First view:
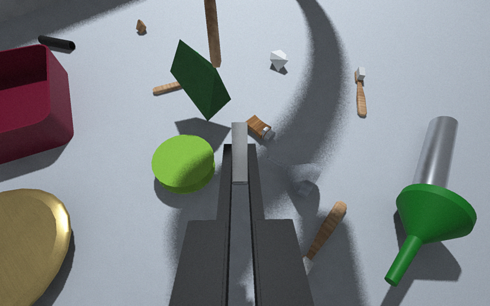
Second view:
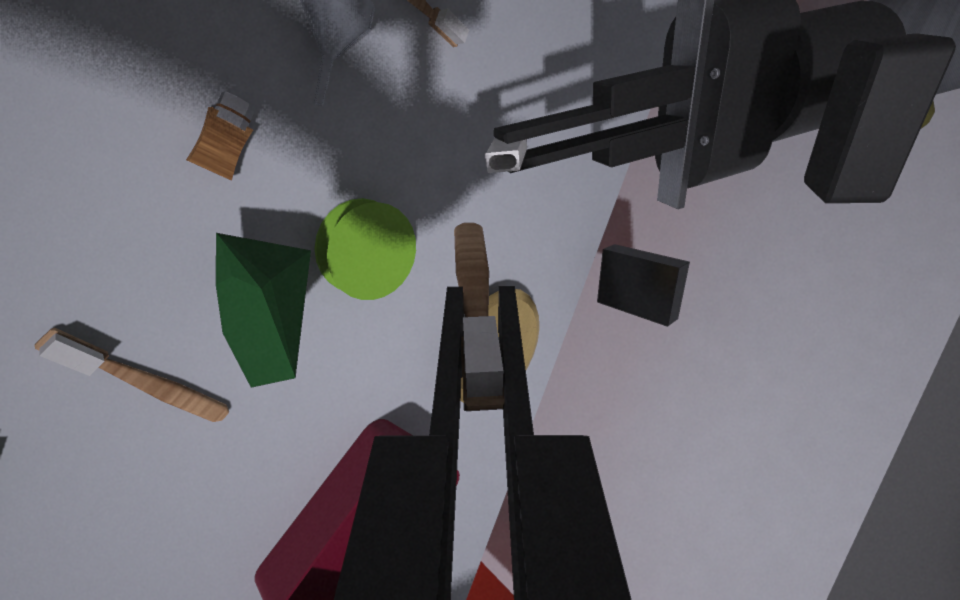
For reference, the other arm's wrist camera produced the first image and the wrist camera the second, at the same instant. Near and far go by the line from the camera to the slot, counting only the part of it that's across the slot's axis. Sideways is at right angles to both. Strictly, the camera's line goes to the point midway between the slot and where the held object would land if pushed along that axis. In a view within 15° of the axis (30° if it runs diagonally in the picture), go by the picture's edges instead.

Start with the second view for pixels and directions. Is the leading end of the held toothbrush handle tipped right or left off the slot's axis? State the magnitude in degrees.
14 deg left
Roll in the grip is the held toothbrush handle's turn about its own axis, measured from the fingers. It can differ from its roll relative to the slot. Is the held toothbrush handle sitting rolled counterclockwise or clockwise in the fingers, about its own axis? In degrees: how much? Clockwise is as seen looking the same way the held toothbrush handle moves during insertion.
0 deg
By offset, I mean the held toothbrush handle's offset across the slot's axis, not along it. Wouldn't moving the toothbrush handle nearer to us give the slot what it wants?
Yes
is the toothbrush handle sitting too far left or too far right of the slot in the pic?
too far left
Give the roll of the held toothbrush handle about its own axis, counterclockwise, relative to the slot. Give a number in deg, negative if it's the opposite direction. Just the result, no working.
-8
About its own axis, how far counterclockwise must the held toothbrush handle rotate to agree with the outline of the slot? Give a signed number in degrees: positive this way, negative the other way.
8
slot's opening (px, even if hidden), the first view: (239, 123)
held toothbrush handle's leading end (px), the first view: (216, 67)
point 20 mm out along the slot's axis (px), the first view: (239, 91)
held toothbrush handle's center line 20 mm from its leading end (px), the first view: (213, 34)
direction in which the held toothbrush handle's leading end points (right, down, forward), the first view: [0.07, 0.95, 0.30]
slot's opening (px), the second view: (502, 161)
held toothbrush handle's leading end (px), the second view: (468, 226)
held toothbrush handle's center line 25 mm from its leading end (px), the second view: (471, 256)
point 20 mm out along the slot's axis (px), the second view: (496, 175)
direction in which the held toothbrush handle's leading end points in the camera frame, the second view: [-0.06, -0.61, 0.79]
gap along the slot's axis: 38.9 mm
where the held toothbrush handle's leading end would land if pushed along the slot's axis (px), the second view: (483, 193)
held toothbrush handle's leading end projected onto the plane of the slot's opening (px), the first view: (217, 124)
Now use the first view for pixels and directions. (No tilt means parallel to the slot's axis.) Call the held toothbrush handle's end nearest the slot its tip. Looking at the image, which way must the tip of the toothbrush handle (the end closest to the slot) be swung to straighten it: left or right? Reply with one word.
left
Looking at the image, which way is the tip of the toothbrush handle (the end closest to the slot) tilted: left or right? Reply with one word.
right
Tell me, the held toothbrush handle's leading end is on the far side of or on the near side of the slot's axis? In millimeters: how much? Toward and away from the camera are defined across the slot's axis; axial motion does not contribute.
12.1 mm to the far side
